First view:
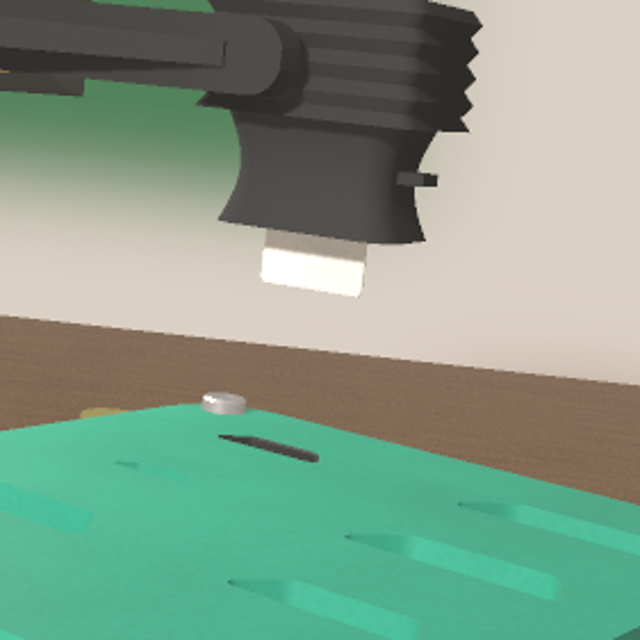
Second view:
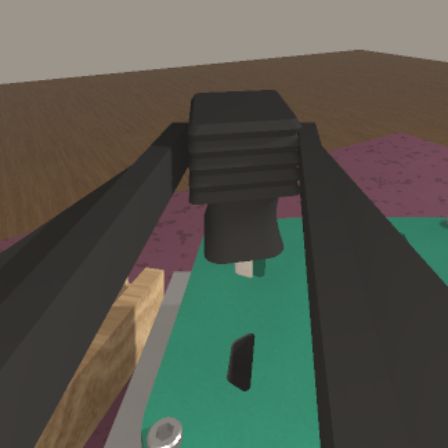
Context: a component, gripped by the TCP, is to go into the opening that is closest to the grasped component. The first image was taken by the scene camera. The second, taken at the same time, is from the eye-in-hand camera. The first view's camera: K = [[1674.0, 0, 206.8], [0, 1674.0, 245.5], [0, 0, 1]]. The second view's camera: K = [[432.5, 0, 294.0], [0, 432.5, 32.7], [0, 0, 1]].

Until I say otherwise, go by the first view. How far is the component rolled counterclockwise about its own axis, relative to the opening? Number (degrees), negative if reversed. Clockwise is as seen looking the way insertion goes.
11
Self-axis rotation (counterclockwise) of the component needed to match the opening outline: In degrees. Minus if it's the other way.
-11
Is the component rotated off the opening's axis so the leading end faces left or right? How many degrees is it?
0°
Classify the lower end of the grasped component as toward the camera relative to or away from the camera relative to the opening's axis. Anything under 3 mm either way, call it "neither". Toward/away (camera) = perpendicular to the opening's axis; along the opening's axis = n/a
neither
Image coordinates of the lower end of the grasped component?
[315, 288]
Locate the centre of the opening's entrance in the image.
[273, 447]
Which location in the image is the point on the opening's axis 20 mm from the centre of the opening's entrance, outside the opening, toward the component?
[290, 291]
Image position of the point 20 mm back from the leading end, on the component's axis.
[332, 128]
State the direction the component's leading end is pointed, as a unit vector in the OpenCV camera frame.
[-0.10, 0.99, 0.10]
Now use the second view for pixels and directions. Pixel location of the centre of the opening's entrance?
[241, 359]
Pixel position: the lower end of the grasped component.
[241, 260]
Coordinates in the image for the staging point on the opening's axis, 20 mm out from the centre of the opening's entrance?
[240, 274]
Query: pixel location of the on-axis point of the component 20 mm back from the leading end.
[240, 174]
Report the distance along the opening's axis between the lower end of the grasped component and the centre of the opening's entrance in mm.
21 mm
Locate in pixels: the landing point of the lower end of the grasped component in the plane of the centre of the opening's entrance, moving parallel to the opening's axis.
[242, 347]
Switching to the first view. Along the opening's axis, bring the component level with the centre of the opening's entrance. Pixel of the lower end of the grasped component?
[297, 453]
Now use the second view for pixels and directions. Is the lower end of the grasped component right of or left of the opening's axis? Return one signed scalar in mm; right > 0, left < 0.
0
